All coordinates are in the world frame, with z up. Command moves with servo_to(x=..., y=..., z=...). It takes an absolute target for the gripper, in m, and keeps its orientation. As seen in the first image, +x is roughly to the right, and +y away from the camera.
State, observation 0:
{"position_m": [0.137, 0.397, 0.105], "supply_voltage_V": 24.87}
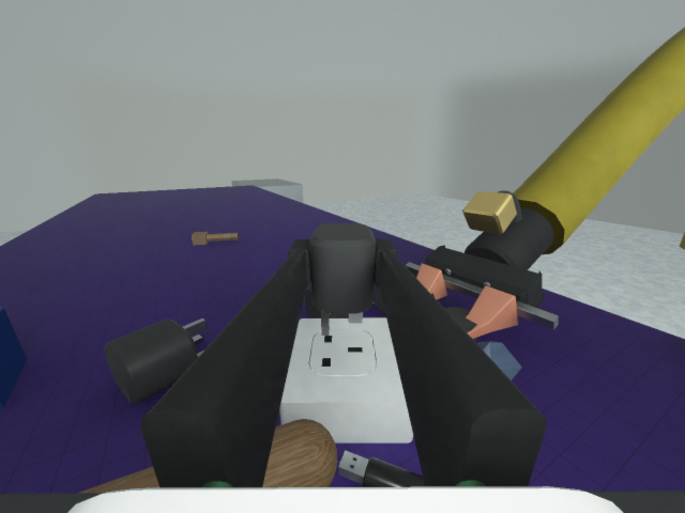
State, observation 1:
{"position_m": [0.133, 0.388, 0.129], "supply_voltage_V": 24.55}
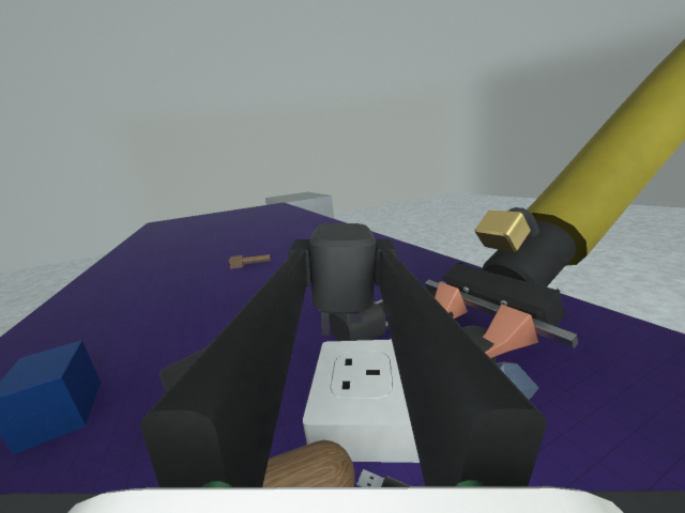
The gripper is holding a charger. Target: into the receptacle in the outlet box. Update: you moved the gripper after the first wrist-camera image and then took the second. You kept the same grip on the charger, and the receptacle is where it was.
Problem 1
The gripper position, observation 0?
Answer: [0.137, 0.397, 0.105]
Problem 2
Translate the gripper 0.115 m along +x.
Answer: servo_to(x=0.248, y=0.388, z=0.129)
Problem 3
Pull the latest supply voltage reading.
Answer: 24.55 V
